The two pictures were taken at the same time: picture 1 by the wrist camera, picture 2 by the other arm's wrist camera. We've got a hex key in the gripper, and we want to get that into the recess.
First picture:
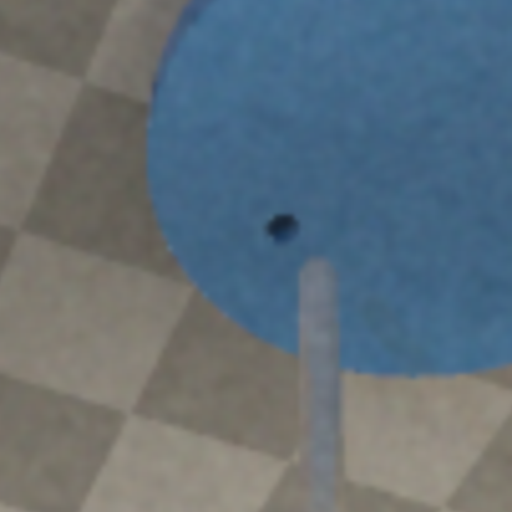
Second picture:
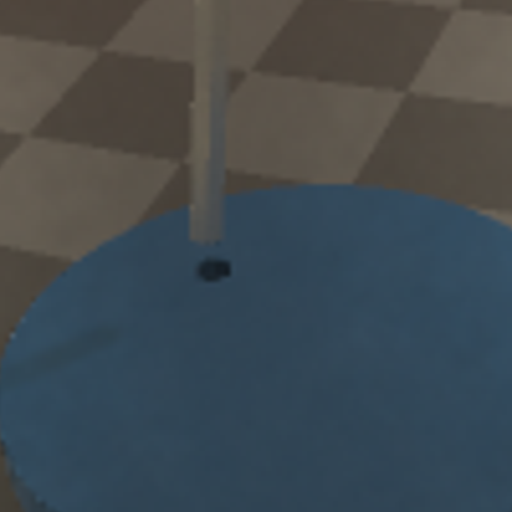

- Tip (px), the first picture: (317, 270)
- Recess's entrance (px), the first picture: (282, 229)
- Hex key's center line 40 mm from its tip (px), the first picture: (322, 485)
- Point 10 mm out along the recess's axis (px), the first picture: (285, 279)
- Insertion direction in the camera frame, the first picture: [0.02, -0.53, 0.85]
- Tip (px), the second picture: (205, 236)
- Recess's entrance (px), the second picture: (212, 269)
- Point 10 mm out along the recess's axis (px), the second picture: (204, 206)
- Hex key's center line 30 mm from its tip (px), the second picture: (212, 21)
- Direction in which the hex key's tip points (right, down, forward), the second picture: [-0.02, 0.94, 0.35]
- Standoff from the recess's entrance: 8.4 mm
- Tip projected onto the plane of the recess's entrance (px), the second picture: (212, 288)
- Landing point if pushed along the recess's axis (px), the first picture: (314, 229)
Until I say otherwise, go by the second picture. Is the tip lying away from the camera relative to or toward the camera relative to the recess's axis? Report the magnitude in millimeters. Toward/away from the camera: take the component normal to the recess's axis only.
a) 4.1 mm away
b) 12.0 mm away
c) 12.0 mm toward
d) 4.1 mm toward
d
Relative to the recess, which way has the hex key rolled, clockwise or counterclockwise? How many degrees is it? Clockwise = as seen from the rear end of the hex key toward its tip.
Can't tell exactly from this view: probably between 8 deg clockwise and 27 deg counterclockwise. A closer look or another angle would help.
